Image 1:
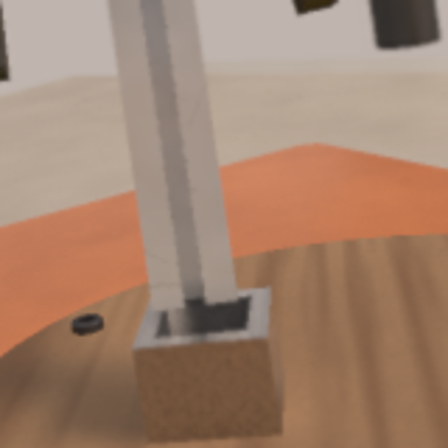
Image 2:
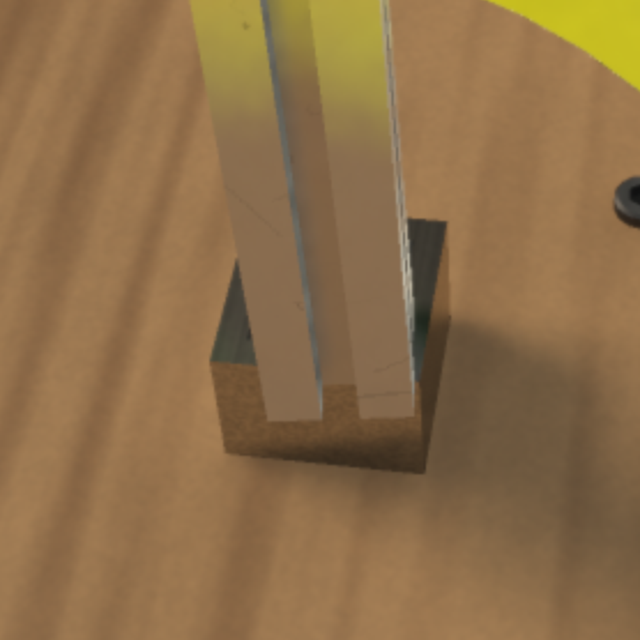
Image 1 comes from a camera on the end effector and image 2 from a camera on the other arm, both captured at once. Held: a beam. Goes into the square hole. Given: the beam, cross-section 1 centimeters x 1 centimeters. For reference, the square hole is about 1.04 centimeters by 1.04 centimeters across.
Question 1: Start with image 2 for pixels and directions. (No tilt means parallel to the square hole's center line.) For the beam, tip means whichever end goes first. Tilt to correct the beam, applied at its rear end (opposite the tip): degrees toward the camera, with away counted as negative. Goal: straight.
-4°

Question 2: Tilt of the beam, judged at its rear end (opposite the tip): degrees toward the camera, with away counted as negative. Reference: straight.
4°

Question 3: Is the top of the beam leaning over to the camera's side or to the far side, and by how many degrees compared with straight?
To the camera's side, 4 degrees.

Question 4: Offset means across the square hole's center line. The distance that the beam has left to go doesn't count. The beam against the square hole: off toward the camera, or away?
toward the camera

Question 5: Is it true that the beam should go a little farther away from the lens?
Yes

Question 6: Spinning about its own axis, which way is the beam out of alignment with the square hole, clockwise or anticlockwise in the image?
It's out anticlockwise.

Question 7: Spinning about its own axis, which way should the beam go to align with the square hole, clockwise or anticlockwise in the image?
It should go clockwise.
